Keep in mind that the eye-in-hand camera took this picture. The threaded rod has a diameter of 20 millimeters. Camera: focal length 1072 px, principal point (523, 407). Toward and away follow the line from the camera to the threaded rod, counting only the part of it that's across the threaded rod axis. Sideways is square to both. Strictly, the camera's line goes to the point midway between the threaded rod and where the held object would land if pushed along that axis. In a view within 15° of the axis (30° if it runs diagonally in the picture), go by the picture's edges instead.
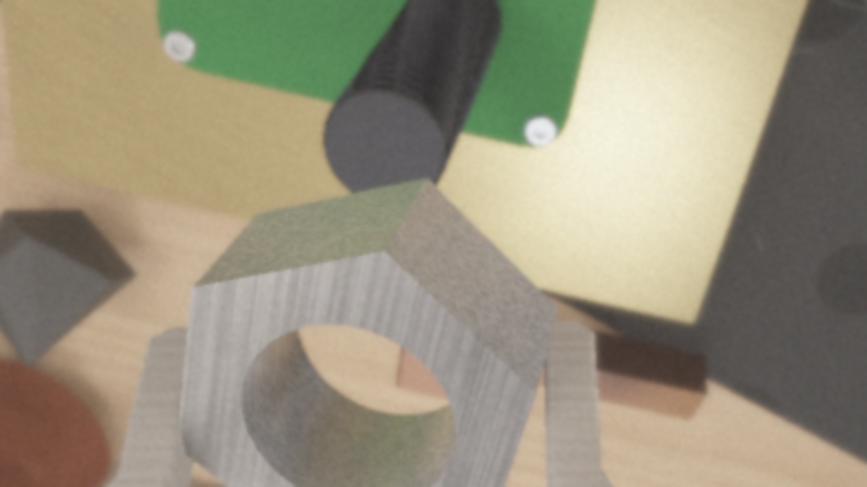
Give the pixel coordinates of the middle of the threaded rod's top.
(383, 151)
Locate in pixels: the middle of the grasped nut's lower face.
(391, 333)
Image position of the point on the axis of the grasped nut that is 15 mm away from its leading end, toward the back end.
(353, 410)
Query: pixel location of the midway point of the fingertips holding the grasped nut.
(375, 337)
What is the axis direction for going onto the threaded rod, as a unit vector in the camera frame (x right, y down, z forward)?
[0.12, -0.60, 0.79]
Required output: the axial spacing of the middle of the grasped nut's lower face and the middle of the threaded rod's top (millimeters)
56.4 mm
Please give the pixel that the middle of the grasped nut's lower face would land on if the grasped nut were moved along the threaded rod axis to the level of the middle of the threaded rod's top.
(473, 128)
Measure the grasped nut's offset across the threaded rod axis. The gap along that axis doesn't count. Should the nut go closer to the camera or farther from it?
Farther
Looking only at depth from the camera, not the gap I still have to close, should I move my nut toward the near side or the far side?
Toward the far side.
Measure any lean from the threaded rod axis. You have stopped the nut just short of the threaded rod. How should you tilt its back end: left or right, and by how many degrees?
Right, 3°
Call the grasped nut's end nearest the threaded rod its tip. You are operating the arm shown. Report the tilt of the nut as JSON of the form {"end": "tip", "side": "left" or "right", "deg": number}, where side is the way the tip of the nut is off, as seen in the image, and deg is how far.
{"end": "tip", "side": "right", "deg": 3}
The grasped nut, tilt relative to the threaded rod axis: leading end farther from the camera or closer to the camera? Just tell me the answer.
farther
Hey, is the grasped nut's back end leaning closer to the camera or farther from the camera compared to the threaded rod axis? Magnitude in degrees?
closer, 2°
